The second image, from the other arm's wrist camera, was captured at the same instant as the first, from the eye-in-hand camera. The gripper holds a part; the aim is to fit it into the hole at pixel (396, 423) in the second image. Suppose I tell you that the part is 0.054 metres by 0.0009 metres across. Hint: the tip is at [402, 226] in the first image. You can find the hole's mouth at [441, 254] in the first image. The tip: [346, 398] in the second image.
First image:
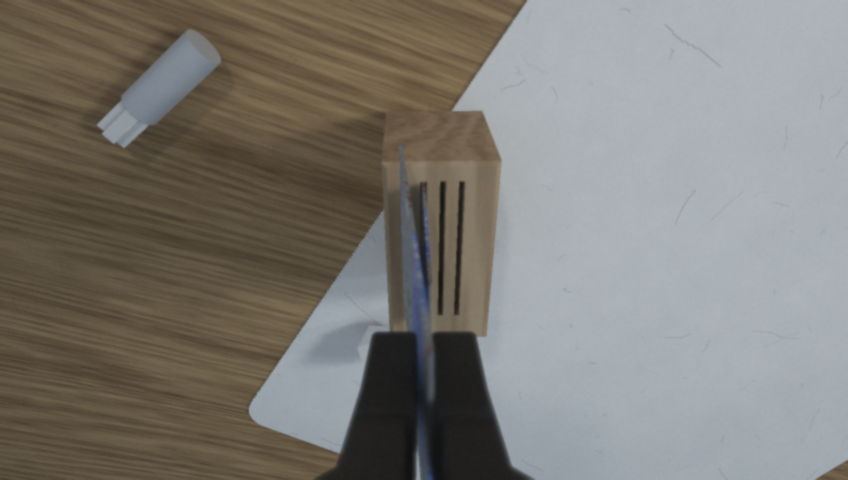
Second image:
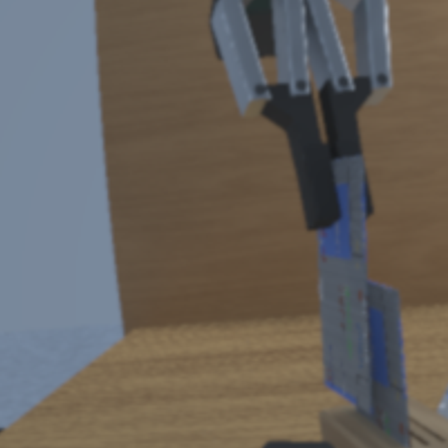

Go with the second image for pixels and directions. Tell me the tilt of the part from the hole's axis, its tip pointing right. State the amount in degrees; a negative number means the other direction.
-3
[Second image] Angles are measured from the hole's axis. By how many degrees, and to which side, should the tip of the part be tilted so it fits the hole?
3° to the right
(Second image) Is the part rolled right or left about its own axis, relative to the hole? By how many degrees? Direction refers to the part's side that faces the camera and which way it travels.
0°
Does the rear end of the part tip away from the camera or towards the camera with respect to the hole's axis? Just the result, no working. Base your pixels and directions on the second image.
away
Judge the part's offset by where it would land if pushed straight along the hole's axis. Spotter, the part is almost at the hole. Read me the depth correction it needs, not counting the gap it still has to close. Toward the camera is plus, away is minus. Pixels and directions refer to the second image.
+11.0 mm
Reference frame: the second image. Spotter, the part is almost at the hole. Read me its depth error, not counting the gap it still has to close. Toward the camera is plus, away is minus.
-11.0 mm
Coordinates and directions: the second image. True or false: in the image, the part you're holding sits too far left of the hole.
True
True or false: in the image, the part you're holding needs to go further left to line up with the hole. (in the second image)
False
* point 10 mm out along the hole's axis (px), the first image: [443, 271]
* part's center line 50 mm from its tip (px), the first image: [414, 330]
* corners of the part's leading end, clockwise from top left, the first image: [399, 149], [402, 148], [405, 292], [403, 292]
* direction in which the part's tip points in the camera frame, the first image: [-0.09, -0.51, 0.86]
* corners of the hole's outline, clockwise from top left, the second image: [368, 405], [373, 404], [429, 443], [424, 444]
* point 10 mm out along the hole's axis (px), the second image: [394, 396]
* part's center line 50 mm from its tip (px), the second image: [340, 261]
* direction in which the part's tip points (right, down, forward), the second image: [0.03, 0.99, 0.11]
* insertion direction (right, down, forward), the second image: [0.07, 0.98, 0.16]
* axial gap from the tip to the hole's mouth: 7.4 mm
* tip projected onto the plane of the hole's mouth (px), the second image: [348, 418]
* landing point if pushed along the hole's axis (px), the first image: [403, 214]
